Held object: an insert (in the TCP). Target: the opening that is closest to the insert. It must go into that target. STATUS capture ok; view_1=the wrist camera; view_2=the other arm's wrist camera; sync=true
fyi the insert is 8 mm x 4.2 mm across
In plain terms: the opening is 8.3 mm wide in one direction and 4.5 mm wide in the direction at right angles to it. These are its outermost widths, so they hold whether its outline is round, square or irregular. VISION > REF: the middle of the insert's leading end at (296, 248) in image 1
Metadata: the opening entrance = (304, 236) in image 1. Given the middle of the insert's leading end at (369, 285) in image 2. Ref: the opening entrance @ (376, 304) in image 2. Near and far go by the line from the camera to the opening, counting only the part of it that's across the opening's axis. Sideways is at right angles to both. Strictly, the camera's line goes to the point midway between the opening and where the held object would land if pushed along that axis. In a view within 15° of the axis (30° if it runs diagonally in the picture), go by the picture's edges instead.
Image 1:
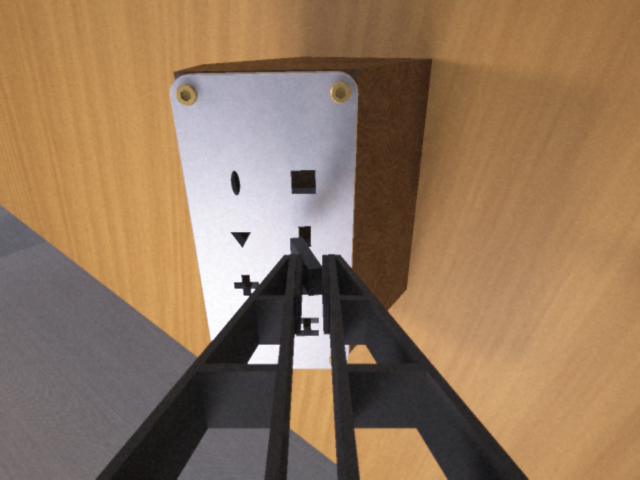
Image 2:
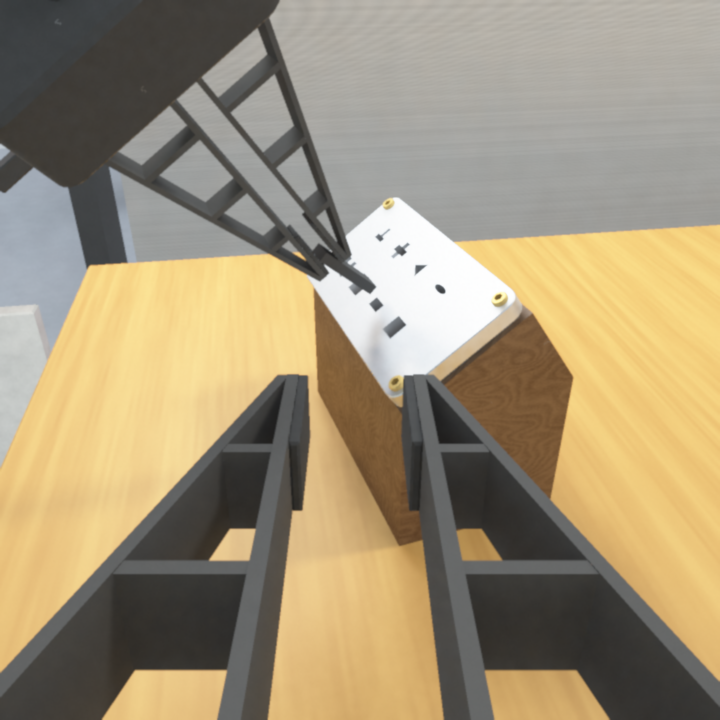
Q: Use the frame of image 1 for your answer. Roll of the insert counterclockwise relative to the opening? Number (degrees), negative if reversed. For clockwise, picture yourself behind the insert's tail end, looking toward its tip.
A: -1

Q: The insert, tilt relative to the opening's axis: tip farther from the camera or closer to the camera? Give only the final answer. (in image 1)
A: Farther

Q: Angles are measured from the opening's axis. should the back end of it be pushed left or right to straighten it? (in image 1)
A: left

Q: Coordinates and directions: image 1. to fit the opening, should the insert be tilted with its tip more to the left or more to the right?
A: right
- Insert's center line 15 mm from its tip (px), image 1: (305, 263)
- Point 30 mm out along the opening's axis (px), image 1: (303, 281)
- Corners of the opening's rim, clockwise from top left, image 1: (298, 226), (310, 226), (311, 246), (298, 247)
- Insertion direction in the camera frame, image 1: [0.00, -0.46, 0.89]
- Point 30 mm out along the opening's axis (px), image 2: (334, 254)
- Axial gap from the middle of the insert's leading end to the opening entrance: 9.0 mm
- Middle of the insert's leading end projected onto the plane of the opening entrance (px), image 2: (381, 300)
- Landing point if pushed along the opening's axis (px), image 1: (297, 237)
